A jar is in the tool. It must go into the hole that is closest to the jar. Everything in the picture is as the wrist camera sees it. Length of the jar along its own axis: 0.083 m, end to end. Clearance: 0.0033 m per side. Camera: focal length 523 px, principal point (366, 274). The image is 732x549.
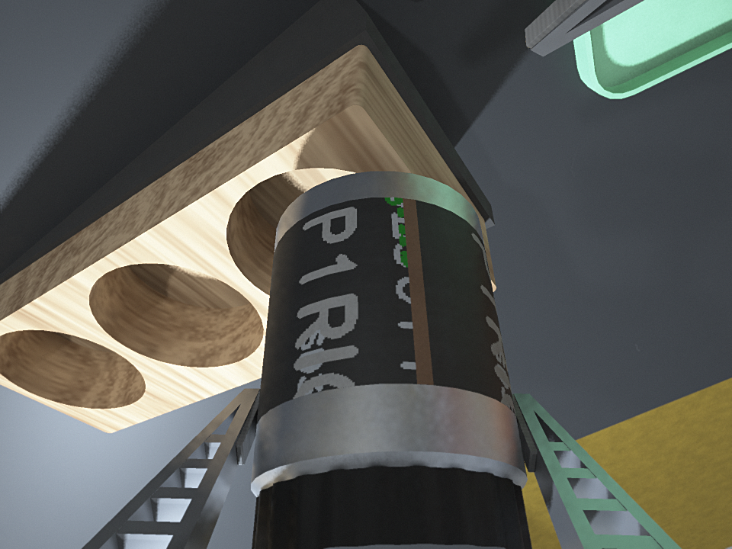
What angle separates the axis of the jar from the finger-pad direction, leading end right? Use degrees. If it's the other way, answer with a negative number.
-3
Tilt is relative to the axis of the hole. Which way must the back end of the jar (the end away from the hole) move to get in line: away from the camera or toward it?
Toward it
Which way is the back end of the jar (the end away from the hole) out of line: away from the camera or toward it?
Away from the camera
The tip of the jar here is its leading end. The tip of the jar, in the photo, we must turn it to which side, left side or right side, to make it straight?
right
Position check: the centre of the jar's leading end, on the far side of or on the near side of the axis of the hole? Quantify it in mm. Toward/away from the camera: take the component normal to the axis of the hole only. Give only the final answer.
Near side, 16 mm
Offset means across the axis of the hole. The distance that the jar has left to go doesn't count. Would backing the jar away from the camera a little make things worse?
No
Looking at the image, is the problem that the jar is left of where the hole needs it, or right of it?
It's right of it.
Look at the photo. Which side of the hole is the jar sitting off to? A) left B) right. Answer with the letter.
B
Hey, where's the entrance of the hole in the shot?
(327, 250)
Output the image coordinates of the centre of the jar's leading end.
(378, 239)
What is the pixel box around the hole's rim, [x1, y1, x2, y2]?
[227, 168, 427, 312]
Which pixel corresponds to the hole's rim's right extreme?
(427, 258)
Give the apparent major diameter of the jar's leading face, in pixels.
189 px
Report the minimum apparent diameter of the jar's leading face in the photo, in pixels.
118 px
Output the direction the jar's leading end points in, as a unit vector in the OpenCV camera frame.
[-0.02, -0.82, 0.57]
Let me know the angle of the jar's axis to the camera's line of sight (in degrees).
52°
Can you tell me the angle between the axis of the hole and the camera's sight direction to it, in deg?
45°
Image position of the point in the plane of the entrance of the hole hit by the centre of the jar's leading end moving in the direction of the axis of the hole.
(378, 217)
